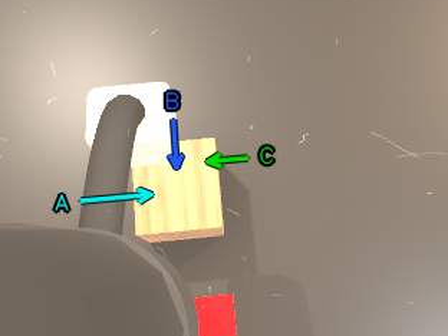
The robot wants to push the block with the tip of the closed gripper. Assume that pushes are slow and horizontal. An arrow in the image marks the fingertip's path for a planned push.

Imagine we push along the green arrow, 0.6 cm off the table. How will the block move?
It slides, and turns counterclockwise by about 20° (seen from above).
